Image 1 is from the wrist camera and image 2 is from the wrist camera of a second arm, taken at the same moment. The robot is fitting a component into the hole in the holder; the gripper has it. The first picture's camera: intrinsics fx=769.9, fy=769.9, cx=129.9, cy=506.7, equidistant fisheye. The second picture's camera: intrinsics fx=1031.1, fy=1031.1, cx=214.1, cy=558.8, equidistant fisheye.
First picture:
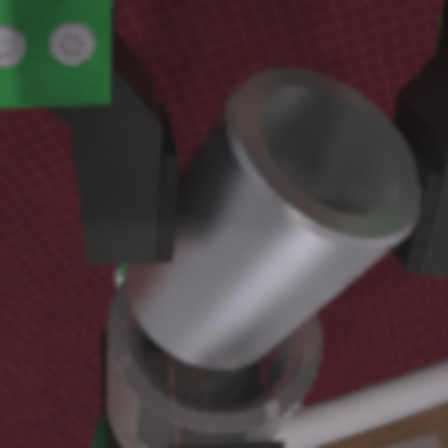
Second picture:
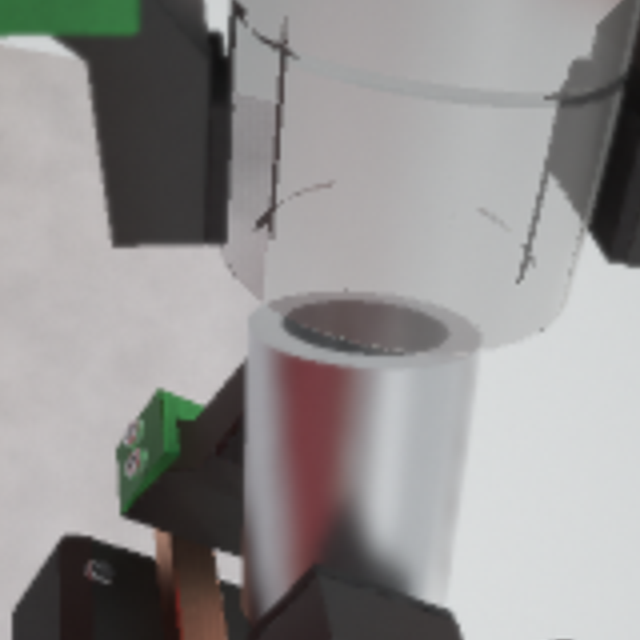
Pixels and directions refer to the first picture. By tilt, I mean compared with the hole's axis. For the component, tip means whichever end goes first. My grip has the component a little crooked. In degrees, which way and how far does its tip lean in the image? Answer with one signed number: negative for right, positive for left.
15°

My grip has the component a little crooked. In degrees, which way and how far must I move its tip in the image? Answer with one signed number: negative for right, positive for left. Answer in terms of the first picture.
-15°

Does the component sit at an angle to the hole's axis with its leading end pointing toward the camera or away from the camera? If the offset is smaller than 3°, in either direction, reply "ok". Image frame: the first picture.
toward
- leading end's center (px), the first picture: x=207, y=290
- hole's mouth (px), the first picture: x=216, y=329
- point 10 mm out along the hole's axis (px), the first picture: x=224, y=307
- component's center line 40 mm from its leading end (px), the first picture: x=315, y=167
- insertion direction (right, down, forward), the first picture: [-0.03, 0.21, 0.98]
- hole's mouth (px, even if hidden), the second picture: x=396, y=251
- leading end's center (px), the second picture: x=365, y=325
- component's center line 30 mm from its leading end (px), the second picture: x=350, y=521
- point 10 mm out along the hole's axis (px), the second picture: x=386, y=317
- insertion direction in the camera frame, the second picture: [0.03, -0.67, -0.74]
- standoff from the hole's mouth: 13.7 mm
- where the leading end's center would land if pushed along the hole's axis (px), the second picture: x=378, y=237
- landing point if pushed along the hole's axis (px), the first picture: x=199, y=322

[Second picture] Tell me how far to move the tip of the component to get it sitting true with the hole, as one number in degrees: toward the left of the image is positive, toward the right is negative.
-4°
